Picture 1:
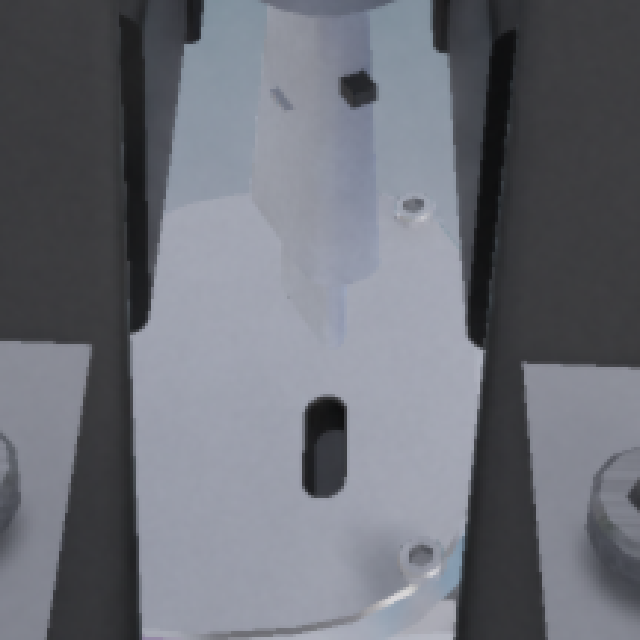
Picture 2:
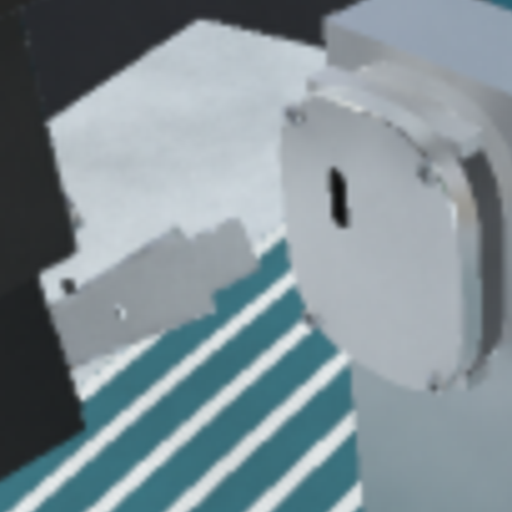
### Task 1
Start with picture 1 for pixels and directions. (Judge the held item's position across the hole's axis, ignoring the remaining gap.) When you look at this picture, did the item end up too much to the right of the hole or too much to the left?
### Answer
right
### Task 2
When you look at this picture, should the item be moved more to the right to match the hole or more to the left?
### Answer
left
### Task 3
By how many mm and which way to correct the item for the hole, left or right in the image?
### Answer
1.9 mm left
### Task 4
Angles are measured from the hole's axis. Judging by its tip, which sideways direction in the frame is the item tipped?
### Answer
Left
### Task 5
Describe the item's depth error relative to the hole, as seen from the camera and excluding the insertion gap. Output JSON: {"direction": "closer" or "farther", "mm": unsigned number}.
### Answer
{"direction": "closer", "mm": 0.7}
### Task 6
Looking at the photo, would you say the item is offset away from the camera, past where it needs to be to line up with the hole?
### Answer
No
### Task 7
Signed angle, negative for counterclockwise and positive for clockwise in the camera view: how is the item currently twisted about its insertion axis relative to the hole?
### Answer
-29°
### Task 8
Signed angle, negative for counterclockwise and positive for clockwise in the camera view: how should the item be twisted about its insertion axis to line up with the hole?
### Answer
29°
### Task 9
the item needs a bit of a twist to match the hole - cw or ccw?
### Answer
cw
